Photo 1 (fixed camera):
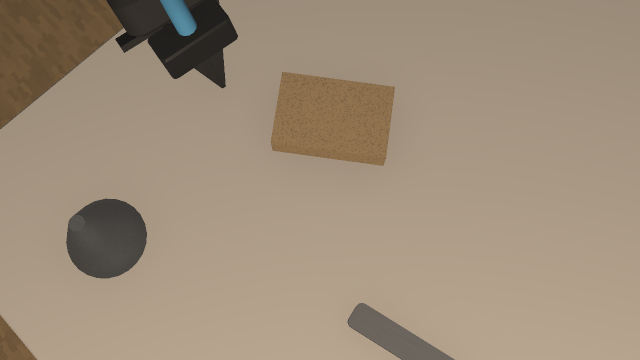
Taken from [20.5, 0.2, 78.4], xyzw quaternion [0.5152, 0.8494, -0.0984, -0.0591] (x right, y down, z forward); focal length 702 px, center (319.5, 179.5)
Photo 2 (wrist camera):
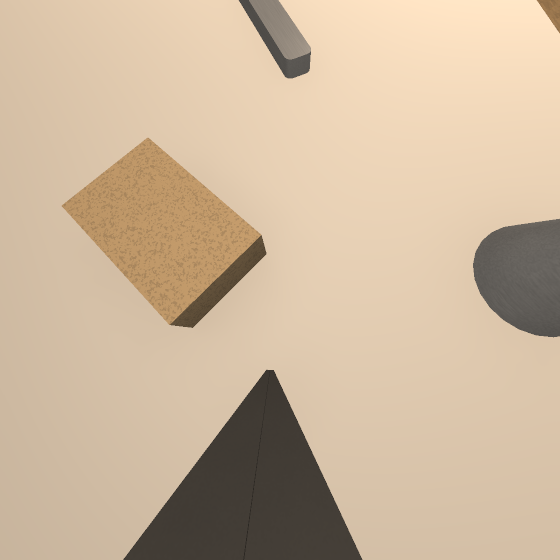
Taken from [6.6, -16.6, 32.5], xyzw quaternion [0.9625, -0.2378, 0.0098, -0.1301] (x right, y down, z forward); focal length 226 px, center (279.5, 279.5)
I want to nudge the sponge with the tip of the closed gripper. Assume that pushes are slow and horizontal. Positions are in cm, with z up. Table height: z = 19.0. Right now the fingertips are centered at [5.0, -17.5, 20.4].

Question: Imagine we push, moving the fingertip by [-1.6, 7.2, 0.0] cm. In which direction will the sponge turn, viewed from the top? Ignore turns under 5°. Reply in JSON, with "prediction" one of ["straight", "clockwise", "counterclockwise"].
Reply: {"prediction": "straight"}
